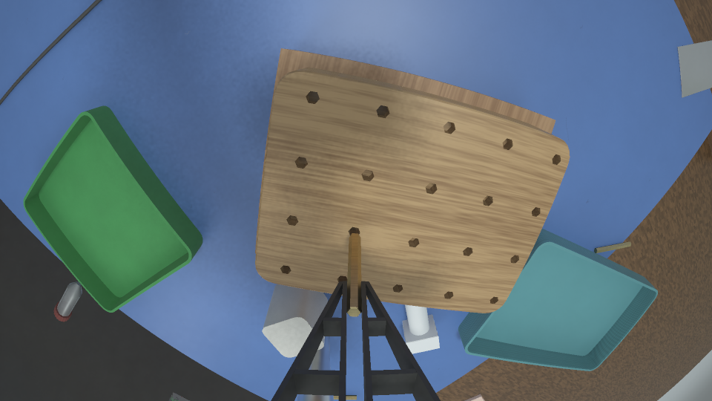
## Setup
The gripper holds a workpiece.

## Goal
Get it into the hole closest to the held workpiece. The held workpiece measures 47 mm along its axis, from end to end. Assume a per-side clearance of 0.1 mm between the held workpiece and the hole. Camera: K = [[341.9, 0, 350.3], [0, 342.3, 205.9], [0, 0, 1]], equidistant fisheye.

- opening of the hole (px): (354, 232)
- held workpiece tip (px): (354, 237)
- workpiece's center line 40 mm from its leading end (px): (354, 298)
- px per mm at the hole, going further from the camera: 1.9
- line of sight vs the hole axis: 29 deg
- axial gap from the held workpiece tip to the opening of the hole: 3.5 mm
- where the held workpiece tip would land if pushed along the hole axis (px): (354, 233)
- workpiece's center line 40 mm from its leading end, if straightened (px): (356, 293)
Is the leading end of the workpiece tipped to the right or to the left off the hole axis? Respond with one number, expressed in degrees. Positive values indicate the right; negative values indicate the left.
+1
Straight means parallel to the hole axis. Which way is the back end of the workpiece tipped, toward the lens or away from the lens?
Away from the lens
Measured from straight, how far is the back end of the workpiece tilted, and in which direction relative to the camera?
4°, away from the camera
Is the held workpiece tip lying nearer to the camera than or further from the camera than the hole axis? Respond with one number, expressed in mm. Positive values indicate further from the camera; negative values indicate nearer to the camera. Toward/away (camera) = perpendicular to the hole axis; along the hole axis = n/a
+0.7
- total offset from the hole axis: 0.8 mm
